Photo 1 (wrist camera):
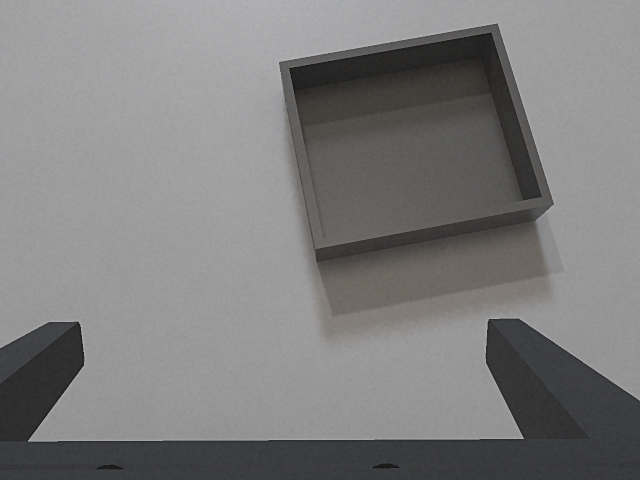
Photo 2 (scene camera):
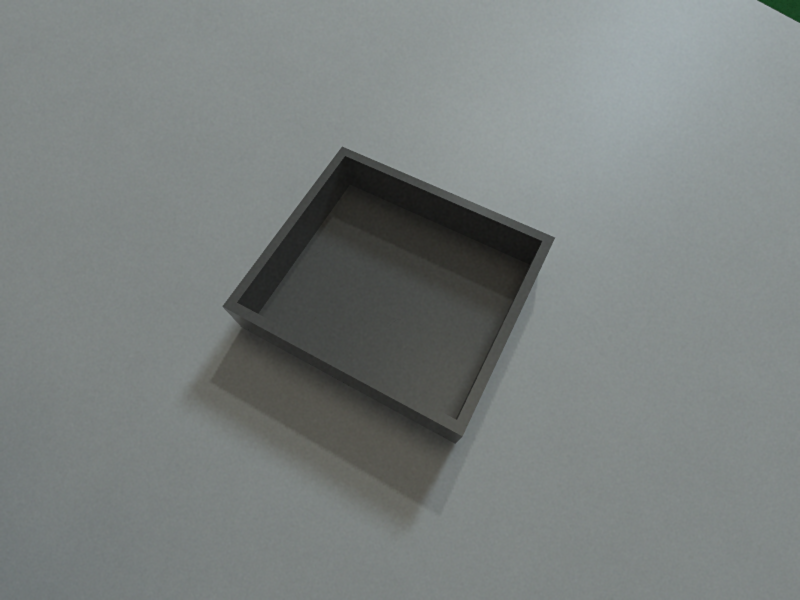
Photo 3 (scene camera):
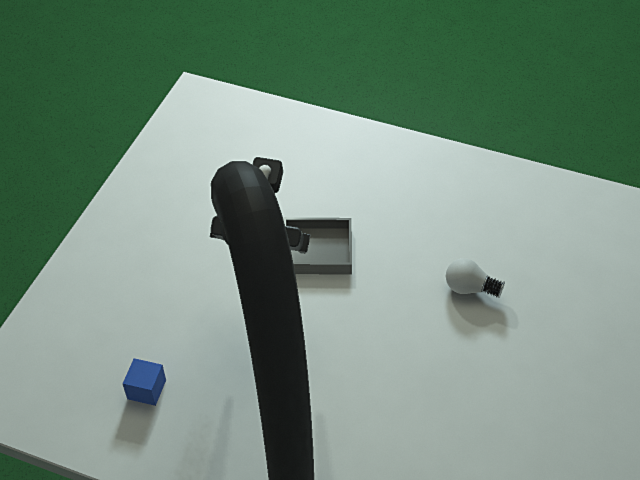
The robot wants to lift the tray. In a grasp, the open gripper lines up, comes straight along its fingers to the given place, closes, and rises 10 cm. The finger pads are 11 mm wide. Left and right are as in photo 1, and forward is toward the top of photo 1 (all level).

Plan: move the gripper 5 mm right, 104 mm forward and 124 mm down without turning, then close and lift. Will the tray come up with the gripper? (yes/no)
no
